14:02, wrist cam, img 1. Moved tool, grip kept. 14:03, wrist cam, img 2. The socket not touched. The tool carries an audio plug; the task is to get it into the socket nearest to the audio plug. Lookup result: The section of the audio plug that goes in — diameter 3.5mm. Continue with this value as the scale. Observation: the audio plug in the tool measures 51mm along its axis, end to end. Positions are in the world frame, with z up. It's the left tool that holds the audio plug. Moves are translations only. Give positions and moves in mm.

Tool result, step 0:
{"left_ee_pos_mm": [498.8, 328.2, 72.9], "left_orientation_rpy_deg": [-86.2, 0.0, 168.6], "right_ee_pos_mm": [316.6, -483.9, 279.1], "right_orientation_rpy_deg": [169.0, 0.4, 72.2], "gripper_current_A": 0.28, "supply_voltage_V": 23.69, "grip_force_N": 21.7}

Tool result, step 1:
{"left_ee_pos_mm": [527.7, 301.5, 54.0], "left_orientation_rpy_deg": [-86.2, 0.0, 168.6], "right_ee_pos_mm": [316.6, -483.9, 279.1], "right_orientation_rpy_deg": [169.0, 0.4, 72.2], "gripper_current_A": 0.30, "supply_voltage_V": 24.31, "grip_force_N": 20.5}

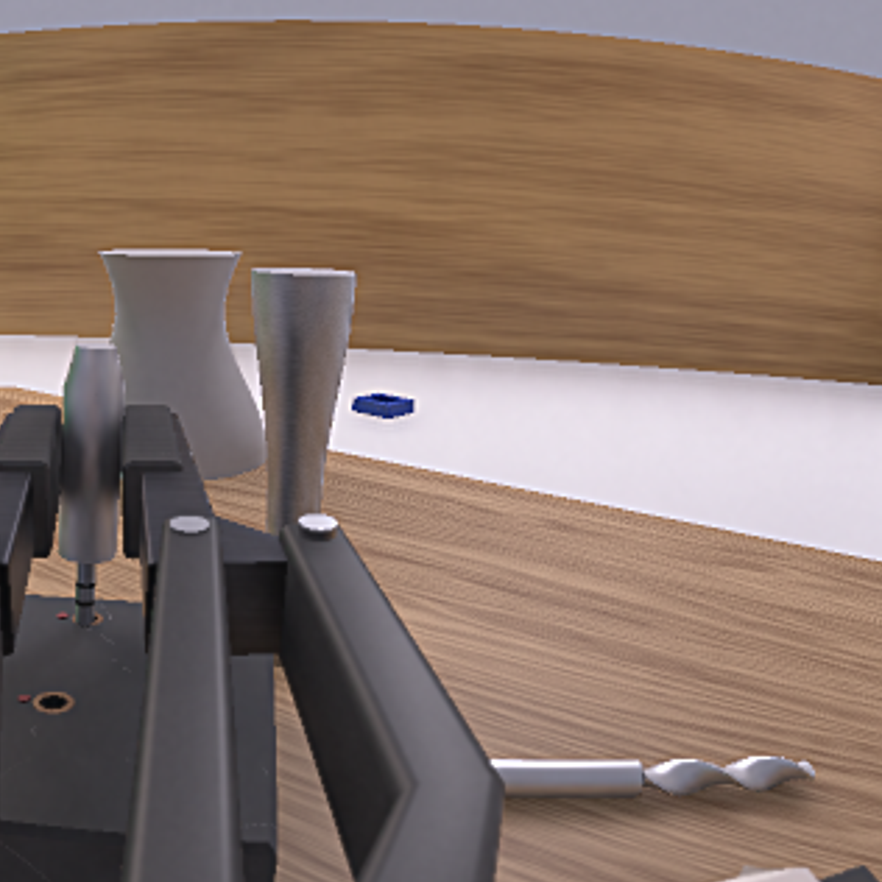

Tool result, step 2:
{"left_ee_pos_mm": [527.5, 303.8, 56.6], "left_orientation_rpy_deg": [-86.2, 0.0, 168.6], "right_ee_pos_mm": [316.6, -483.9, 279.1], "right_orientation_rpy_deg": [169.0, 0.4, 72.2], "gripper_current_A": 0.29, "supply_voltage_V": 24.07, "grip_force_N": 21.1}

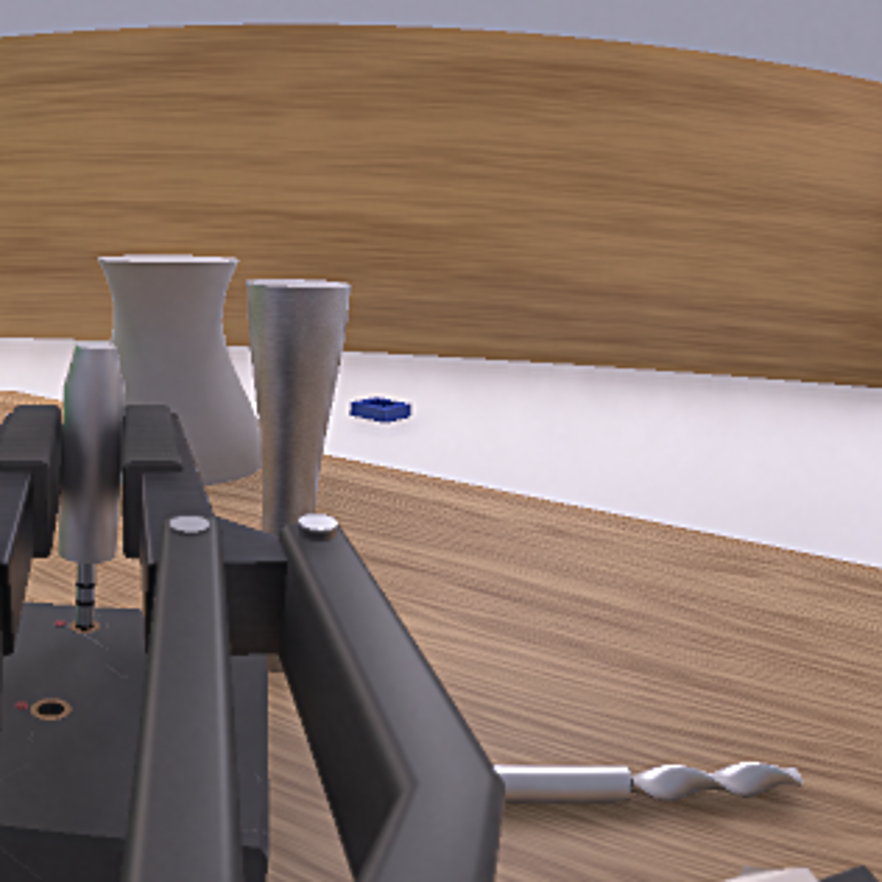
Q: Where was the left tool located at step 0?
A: [498.8, 328.2, 72.9]
